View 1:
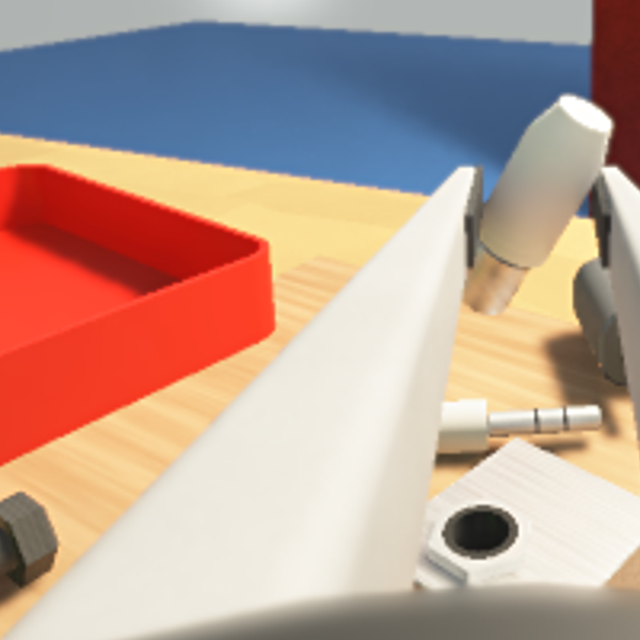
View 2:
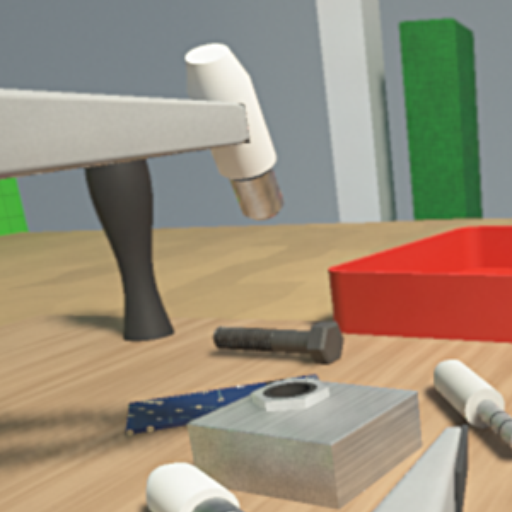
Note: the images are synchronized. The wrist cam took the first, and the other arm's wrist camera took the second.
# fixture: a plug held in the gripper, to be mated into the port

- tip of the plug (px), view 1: [476, 299]
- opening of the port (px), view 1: [480, 531]
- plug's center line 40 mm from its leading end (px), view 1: [583, 117]
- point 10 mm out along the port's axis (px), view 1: [479, 486]
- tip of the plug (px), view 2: [264, 211]
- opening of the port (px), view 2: [290, 389]
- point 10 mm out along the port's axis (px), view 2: [285, 355]
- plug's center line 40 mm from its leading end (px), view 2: [208, 57]
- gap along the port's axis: 48.5 mm
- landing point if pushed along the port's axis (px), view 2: [289, 389]
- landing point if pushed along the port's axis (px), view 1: [480, 531]

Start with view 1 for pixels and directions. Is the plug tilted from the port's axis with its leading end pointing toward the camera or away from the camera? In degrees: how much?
away, 13 degrees

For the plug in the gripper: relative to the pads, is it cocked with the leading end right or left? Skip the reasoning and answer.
left

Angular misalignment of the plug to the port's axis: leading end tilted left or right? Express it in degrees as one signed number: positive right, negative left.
-26

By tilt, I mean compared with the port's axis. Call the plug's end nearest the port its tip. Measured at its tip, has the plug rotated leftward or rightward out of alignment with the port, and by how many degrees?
Leftward, 26°
